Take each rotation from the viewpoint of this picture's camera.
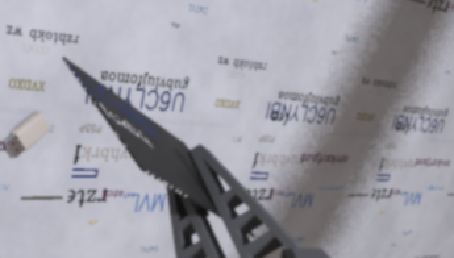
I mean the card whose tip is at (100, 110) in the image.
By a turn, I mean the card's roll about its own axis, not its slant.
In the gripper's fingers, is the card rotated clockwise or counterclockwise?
counterclockwise

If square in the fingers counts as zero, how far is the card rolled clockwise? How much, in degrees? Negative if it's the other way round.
-10.3
